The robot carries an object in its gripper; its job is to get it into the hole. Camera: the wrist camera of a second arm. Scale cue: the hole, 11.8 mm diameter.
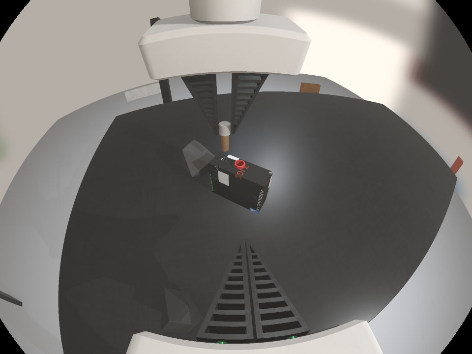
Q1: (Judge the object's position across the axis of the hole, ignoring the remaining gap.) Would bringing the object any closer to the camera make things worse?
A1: No

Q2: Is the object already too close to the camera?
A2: No

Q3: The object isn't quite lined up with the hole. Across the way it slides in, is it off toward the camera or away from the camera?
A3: away

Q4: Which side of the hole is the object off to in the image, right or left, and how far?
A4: Left, 21.1 mm

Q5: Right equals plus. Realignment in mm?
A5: 21.1 mm
